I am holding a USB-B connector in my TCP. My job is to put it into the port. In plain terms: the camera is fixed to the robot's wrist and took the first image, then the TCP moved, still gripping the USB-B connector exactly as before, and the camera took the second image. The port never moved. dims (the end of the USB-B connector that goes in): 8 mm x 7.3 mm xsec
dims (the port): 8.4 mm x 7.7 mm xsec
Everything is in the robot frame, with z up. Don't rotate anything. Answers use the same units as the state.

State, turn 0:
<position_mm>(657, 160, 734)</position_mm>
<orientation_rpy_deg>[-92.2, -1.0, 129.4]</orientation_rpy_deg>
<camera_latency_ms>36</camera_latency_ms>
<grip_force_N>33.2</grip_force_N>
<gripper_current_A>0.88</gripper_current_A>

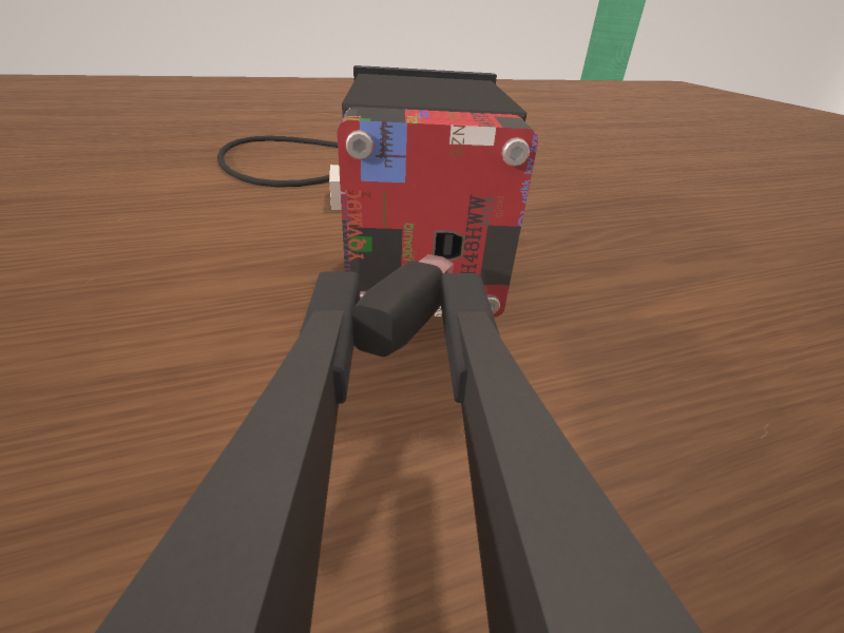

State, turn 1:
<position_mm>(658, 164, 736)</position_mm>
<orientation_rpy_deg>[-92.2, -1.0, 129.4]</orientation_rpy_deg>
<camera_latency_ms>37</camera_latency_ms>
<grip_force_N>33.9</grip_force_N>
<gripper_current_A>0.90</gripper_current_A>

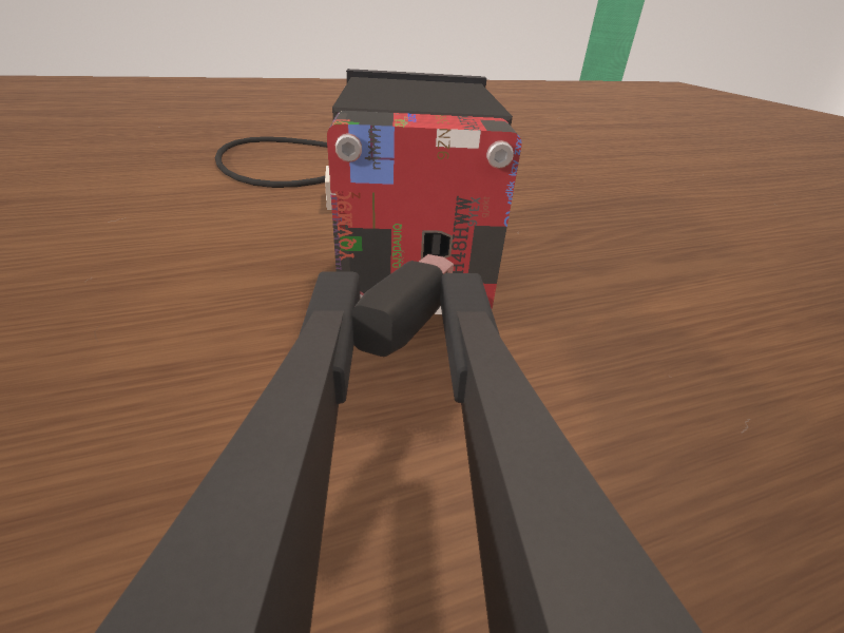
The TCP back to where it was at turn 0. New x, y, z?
(657, 160, 734)
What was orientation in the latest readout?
[-92.2, -1.0, 129.4]
